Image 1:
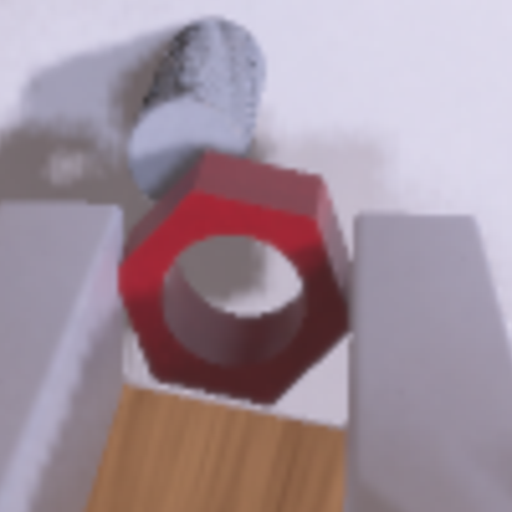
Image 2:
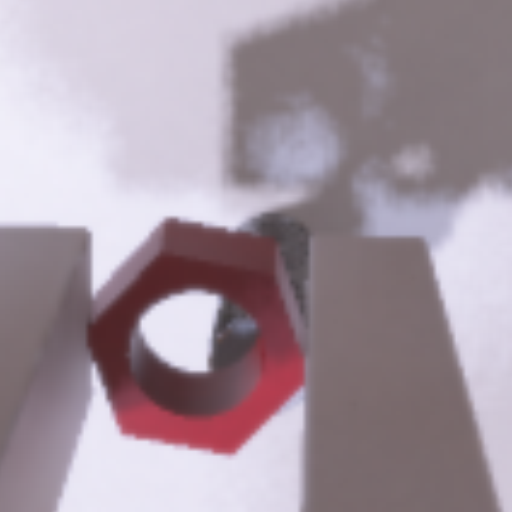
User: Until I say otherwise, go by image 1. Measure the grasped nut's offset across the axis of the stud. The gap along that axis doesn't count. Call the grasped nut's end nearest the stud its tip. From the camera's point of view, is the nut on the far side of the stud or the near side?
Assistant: The far side
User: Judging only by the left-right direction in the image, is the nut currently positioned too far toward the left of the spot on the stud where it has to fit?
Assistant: No
